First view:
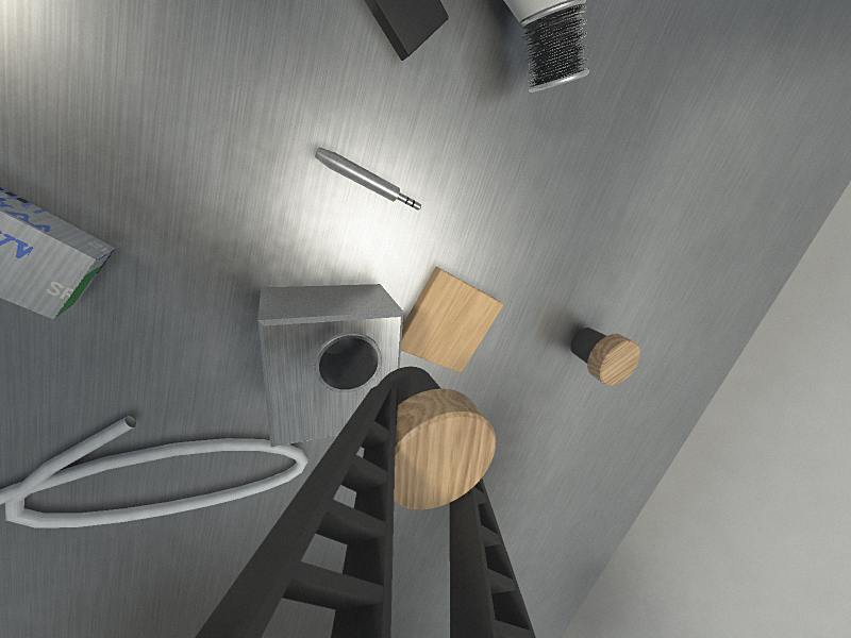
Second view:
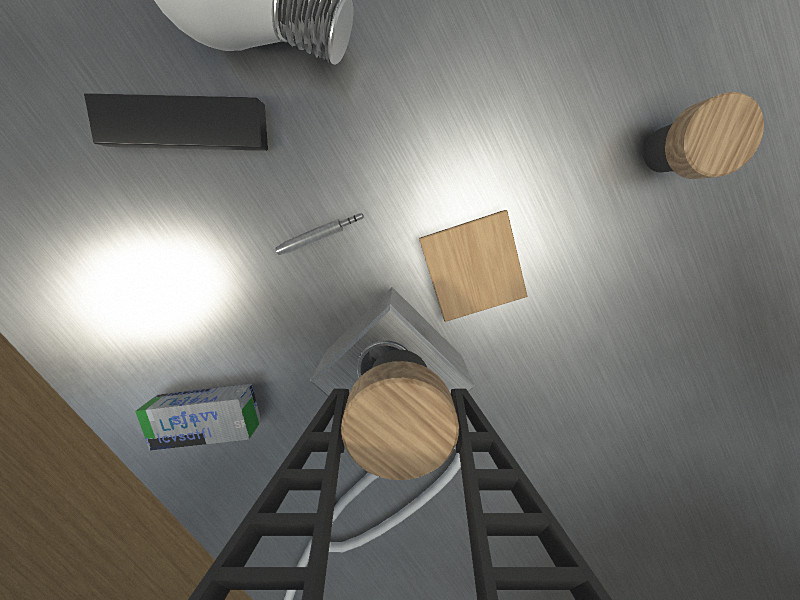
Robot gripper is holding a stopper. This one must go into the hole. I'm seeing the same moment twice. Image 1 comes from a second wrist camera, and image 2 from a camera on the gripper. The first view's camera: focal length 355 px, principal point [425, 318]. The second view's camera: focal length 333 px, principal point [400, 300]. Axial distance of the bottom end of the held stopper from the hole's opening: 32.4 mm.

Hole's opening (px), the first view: [349, 364]
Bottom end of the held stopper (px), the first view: [404, 394]
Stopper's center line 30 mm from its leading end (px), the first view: [436, 452]
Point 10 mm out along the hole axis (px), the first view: [354, 376]
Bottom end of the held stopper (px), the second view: [399, 376]
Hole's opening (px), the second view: [385, 369]
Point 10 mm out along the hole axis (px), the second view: [384, 379]
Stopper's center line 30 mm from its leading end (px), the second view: [400, 422]
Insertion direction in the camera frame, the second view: [0.00, -0.25, 0.97]
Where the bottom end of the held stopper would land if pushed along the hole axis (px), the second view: [399, 345]
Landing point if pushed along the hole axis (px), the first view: [381, 352]
